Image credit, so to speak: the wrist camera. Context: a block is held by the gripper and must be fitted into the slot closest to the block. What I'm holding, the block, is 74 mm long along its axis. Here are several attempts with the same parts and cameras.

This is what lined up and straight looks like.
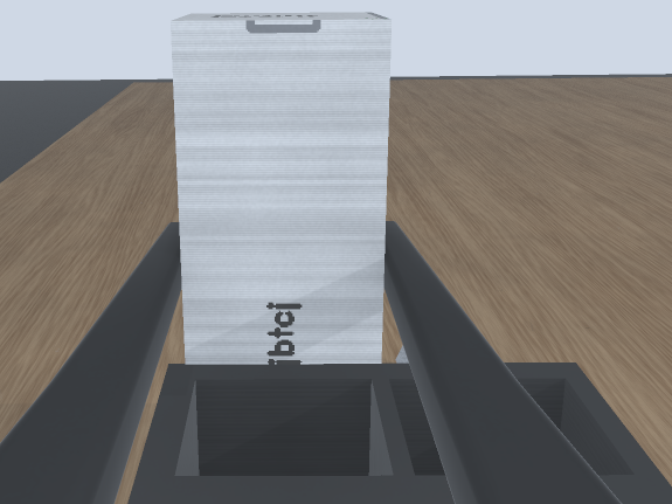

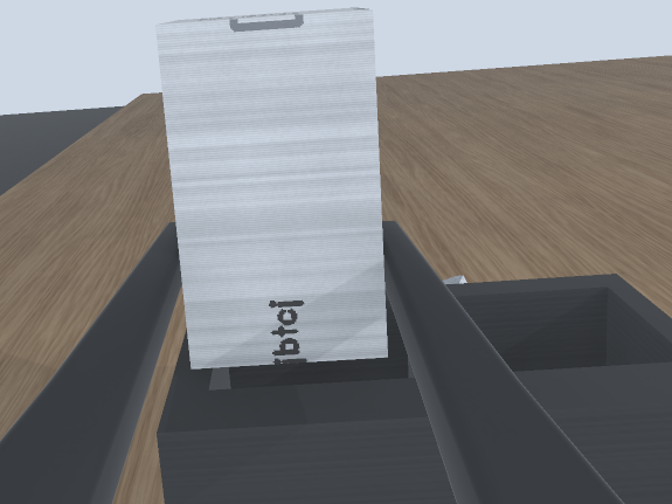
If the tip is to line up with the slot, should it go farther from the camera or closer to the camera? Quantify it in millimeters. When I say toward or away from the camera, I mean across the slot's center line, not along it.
0 mm
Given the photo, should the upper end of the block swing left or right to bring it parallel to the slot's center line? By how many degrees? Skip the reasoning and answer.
0°
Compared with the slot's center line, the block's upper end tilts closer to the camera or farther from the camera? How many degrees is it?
0°
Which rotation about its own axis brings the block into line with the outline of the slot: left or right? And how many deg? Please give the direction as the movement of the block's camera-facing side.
0°
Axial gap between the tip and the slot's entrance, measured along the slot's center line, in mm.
3 mm

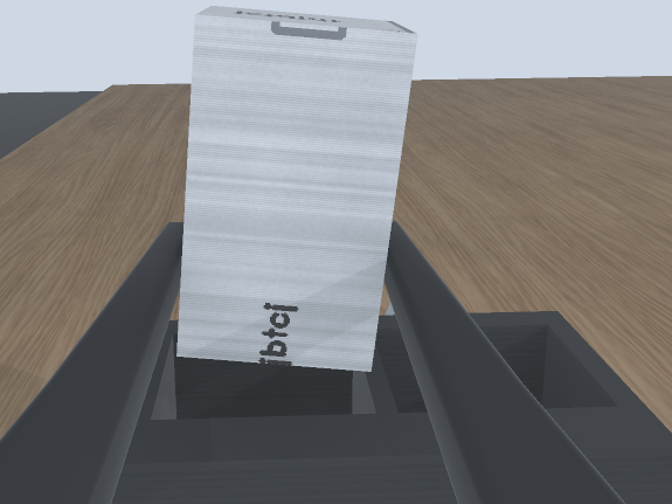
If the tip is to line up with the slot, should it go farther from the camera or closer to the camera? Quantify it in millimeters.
1 mm closer
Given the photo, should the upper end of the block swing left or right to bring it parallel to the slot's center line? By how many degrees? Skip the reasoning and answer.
5° left
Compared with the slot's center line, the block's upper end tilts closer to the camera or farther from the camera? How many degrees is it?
3° closer
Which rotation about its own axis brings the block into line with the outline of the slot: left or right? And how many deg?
2° right
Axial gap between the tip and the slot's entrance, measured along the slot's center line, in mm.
10 mm

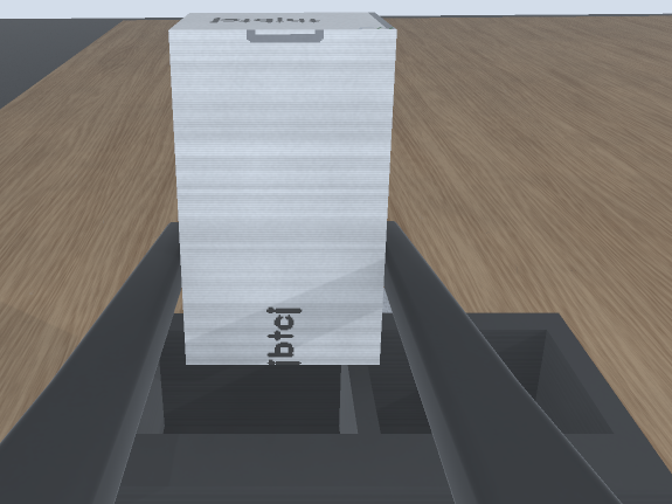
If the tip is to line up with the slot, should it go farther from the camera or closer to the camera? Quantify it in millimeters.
7 mm closer
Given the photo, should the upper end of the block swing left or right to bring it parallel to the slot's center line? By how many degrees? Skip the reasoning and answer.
0°
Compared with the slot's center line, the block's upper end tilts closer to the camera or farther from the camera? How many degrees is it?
2° farther
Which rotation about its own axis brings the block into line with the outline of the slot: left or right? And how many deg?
0°
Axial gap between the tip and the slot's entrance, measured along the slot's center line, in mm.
8 mm

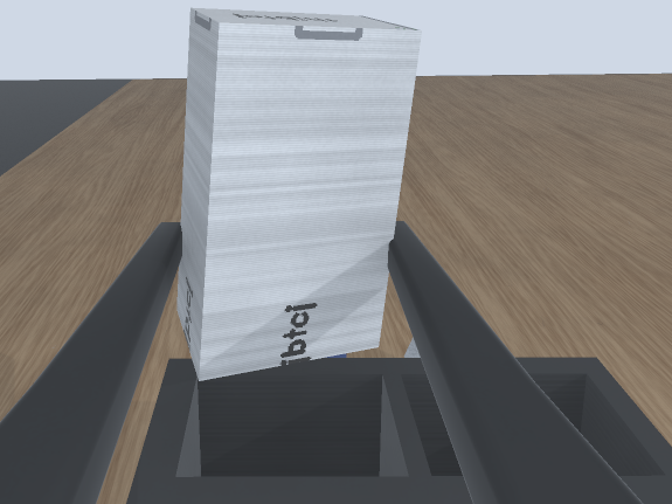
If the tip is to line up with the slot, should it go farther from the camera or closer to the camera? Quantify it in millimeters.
7 mm closer
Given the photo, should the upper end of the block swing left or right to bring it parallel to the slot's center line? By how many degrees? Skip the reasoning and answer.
5° left
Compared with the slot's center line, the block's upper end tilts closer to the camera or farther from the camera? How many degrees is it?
2° closer
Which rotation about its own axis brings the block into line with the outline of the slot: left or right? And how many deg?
21° left
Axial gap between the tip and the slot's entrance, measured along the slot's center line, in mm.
19 mm

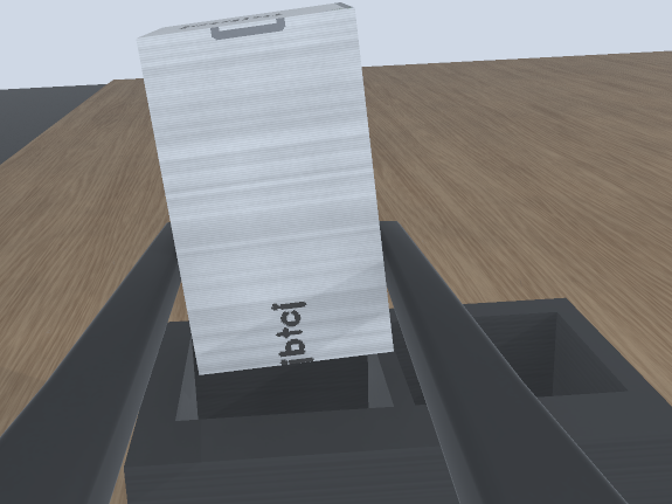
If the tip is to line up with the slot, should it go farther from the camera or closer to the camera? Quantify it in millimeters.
2 mm farther
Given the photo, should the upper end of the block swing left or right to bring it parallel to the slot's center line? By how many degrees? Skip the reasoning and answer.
6° right
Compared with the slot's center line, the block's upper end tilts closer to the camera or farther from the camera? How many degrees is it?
0°
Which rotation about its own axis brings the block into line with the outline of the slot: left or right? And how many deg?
2° right
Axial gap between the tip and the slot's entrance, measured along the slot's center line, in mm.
12 mm

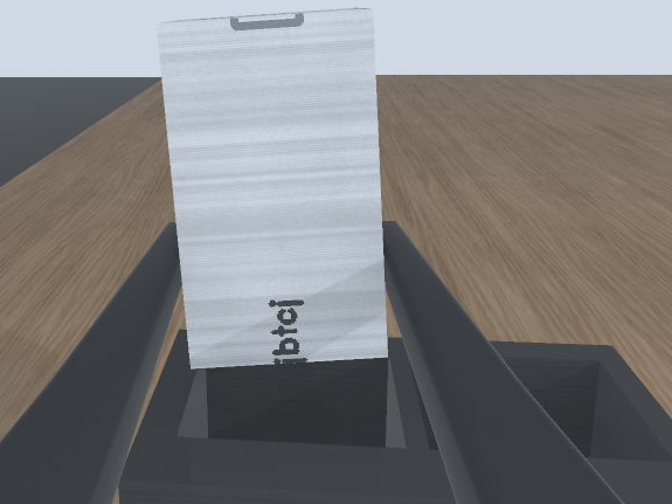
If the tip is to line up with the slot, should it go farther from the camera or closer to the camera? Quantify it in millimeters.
3 mm closer
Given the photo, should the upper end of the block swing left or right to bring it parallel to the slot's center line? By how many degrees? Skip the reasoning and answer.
4° right
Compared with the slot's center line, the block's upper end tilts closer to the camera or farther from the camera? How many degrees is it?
2° farther
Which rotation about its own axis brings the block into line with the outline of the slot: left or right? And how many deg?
4° left
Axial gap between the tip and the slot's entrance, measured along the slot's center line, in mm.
14 mm

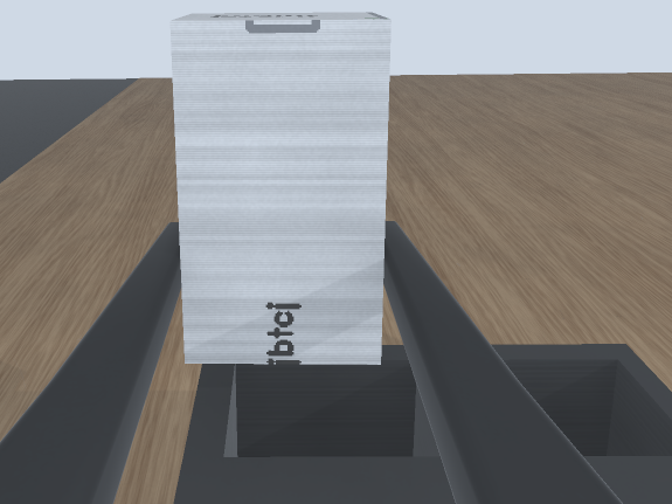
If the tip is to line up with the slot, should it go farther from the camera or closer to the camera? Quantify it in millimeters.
3 mm closer
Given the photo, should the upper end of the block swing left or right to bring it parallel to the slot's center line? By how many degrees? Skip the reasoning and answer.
0°
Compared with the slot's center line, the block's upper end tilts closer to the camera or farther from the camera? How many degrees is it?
0°
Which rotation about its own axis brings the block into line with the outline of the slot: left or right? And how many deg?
1° right
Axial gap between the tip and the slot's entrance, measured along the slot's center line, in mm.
17 mm
